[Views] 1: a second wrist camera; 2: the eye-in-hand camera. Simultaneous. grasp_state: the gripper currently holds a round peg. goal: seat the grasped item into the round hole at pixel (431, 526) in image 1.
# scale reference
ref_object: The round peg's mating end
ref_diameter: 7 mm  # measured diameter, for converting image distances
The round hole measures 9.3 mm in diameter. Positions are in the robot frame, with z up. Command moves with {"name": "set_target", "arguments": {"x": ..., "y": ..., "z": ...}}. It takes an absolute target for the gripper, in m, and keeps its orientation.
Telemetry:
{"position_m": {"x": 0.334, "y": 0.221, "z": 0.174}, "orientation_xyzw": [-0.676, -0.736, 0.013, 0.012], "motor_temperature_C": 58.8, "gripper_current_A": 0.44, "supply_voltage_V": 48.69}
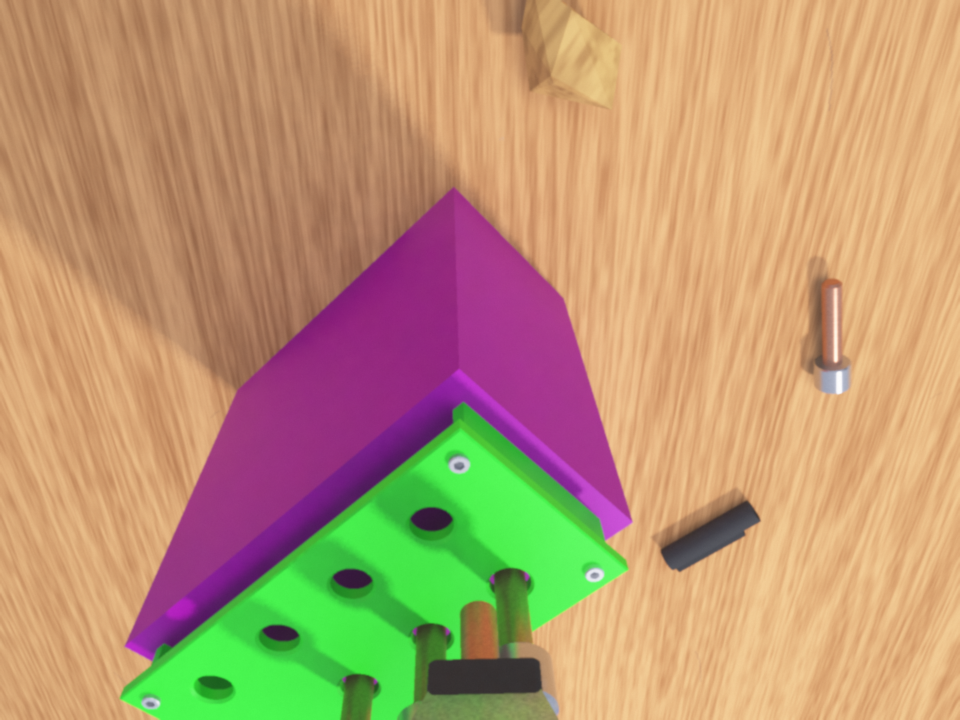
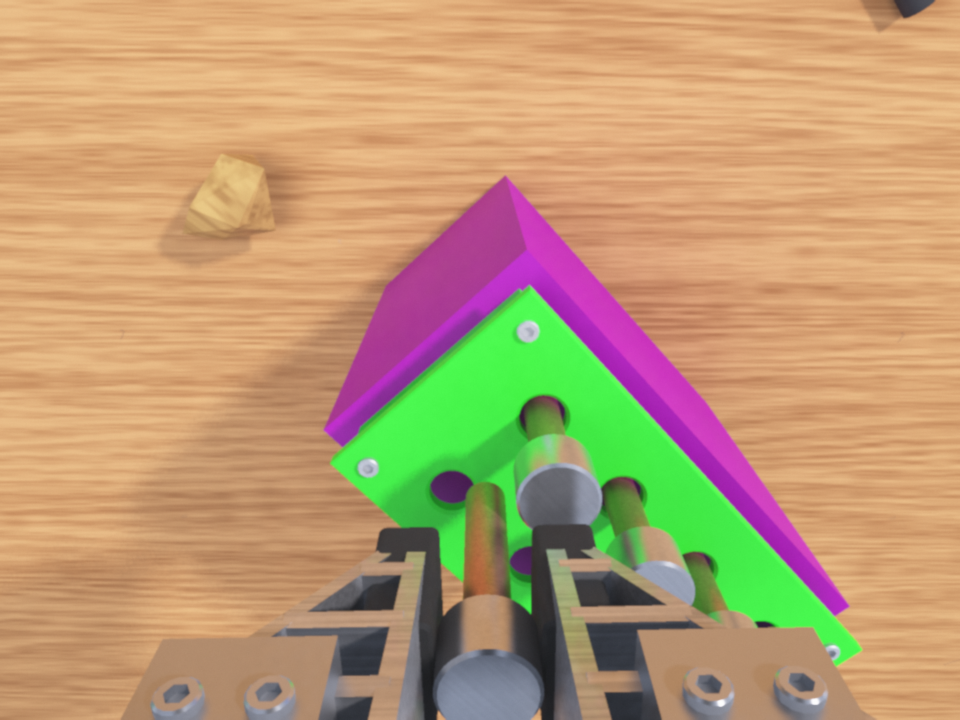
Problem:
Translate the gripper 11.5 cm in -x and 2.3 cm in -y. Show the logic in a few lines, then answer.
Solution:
Now at {"x": 0.334, "y": 0.221, "z": 0.174}
Move by {"x": -0.115, "y": -0.023, "z": 0.000}
x: 0.334 - 0.115 = 0.219
y: 0.221 - 0.023 = 0.198
z: 0.174 + 0.000 = 0.174
Answer: {"name": "set_target", "arguments": {"x": 0.219, "y": 0.198, "z": 0.174}}
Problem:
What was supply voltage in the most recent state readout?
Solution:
48.69 V
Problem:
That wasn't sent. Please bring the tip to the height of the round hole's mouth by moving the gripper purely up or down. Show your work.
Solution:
Now at {"x": 0.334, "y": 0.221, "z": 0.174}
Move by {"x": 0.000, "y": 0.000, "z": -0.016}
x: 0.334 + 0.000 = 0.334
y: 0.221 + 0.000 = 0.221
z: 0.174 - 0.016 = 0.158
Answer: {"name": "set_target", "arguments": {"x": 0.334, "y": 0.221, "z": 0.158}}
